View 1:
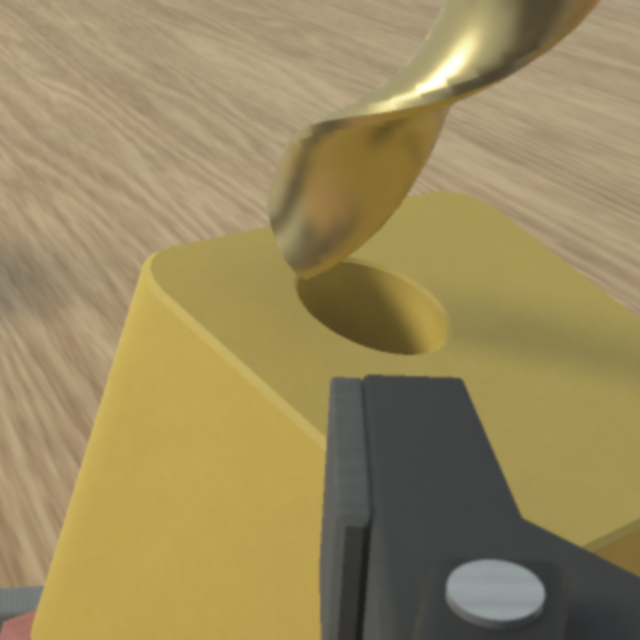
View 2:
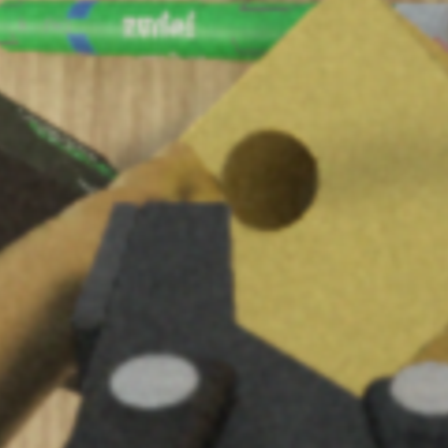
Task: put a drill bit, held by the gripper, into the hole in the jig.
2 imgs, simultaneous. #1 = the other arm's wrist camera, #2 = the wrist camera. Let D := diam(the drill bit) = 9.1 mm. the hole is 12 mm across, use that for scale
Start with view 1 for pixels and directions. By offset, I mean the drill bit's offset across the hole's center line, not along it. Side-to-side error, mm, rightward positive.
-7.5 mm

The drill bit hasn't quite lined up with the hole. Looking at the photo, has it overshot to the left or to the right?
It has overshot to the left.

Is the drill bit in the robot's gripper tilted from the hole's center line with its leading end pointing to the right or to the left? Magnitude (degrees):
Left, 18 deg

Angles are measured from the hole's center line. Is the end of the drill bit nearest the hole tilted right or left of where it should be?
left

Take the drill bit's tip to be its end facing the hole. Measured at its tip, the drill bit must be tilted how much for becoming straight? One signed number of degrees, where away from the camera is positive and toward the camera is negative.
-11°

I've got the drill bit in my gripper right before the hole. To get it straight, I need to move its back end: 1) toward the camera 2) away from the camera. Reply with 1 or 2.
2

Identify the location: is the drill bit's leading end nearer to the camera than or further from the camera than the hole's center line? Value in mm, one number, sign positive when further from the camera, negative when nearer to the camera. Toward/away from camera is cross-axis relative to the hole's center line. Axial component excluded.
-1.7
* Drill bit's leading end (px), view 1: (293, 229)
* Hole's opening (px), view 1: (373, 304)
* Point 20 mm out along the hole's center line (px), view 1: (466, 71)
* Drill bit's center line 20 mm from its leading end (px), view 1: (455, 53)
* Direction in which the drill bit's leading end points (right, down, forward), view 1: [-0.57, 0.51, 0.65]
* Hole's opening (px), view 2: (269, 180)
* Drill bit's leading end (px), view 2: (191, 176)
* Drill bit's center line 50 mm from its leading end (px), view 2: (100, 255)
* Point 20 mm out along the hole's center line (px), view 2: (198, 156)
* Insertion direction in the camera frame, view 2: [0.20, 0.07, 0.98]
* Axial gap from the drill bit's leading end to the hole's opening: 4.4 mm
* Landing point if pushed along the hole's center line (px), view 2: (206, 181)
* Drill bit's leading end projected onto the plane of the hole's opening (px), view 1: (275, 278)

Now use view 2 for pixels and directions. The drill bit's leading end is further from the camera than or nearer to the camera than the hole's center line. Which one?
Further

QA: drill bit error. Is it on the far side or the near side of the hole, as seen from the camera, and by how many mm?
Far side, 7.4 mm

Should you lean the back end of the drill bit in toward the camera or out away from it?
away
